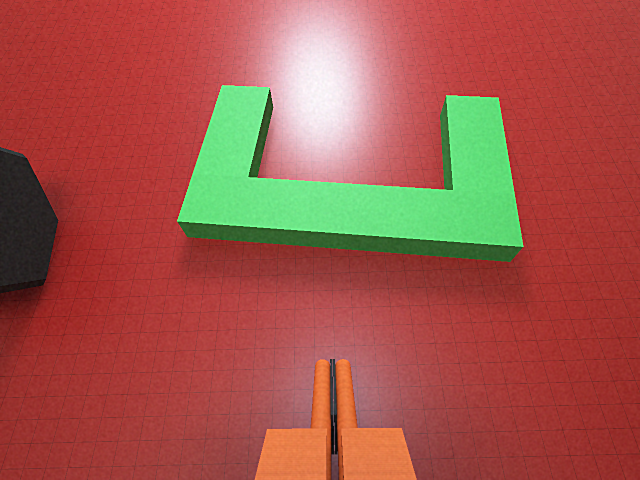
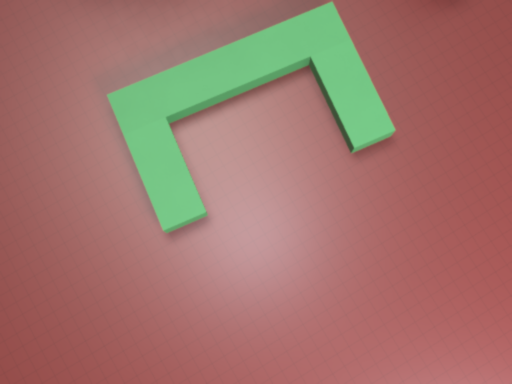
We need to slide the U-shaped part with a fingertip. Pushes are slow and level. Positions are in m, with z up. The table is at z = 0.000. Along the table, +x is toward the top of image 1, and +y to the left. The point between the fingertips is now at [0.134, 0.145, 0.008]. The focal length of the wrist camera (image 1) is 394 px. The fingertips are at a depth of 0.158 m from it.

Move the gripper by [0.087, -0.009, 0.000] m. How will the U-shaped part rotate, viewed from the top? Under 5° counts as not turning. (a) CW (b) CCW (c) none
c

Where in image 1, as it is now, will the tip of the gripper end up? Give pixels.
[348, 196]

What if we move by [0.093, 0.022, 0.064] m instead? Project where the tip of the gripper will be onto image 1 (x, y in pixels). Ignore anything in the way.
[268, 85]

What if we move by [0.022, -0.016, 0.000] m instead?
[370, 321]

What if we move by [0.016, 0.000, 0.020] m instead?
[332, 320]
